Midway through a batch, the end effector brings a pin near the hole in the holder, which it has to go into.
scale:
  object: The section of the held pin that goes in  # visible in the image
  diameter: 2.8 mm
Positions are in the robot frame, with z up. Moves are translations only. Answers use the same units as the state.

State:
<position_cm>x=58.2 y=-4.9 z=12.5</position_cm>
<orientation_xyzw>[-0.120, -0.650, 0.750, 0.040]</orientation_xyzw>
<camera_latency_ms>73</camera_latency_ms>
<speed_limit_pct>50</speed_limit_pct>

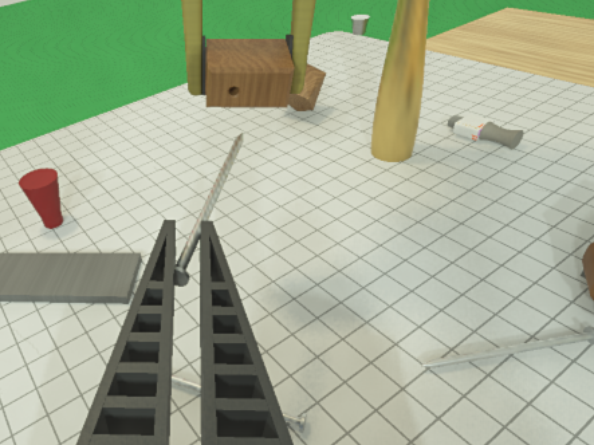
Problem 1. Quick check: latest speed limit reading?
50%
